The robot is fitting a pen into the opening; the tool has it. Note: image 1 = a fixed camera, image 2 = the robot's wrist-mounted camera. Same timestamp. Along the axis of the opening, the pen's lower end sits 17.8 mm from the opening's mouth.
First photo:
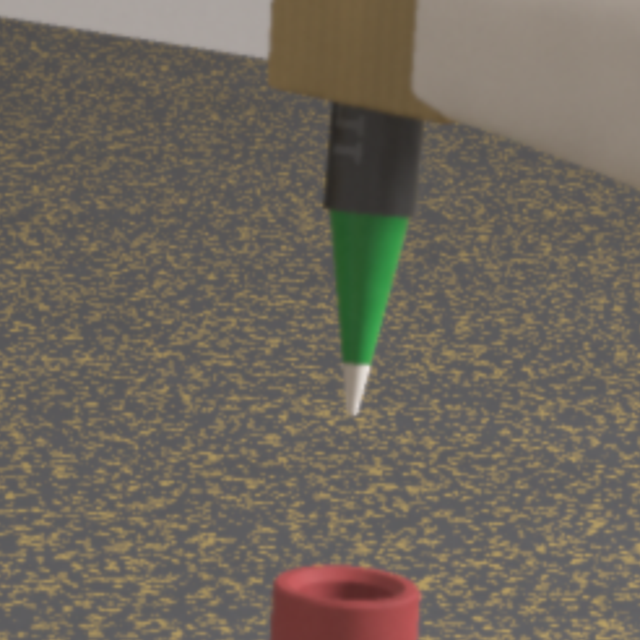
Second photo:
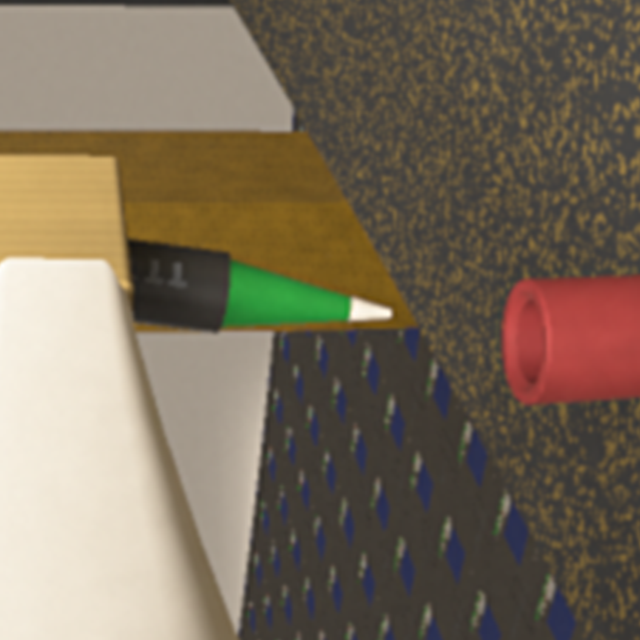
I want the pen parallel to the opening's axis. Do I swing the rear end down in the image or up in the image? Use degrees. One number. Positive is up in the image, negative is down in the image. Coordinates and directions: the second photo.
-8

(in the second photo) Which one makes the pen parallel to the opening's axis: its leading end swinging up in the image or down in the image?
Up

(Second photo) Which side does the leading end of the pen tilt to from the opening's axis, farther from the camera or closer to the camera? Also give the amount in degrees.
Farther, 2 deg

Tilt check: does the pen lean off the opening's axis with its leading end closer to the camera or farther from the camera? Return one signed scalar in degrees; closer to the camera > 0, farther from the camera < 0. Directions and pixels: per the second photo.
-2

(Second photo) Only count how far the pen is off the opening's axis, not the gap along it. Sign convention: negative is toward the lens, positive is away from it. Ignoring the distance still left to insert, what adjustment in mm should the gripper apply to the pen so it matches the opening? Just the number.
-0.6

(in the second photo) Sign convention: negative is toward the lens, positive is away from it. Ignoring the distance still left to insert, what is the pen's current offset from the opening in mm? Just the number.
0.6
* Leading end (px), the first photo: x=351, y=414
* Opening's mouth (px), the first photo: x=346, y=584
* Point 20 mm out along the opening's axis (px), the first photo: x=357, y=403
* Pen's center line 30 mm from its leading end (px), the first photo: x=376, y=132
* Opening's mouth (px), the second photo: x=523, y=342
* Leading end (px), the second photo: x=389, y=313
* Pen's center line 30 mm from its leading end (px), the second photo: x=153, y=283
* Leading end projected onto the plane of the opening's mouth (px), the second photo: x=521, y=309
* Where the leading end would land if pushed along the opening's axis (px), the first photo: x=342, y=573

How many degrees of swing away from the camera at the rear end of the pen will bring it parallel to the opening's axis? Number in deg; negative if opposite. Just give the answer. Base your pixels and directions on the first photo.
-8

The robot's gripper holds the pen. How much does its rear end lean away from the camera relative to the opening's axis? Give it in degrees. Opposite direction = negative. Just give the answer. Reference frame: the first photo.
8
